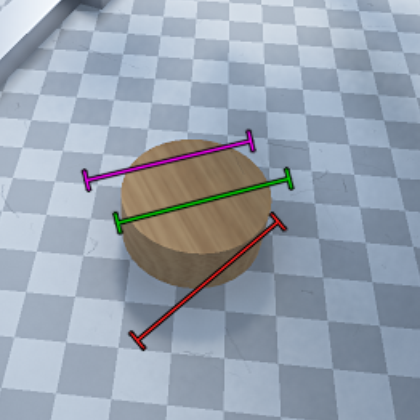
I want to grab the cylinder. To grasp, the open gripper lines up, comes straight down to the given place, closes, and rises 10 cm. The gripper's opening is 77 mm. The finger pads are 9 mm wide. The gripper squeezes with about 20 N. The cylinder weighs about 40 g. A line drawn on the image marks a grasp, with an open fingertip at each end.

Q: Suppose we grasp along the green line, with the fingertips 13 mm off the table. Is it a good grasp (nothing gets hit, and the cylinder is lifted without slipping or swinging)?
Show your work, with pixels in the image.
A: Open fingertips: [117, 223] and [288, 178]
Way in: clear.
The fingers overlap it by 11 mm from their tips.
Width at the pads: 59 mm
Once gripped, the pads press on it head-on.
Weight: about 40 g
Center of mass: [193, 210], 3 mm horizontally from the middle of where it's gripped
The pads can hold that.
Answer: Yes.
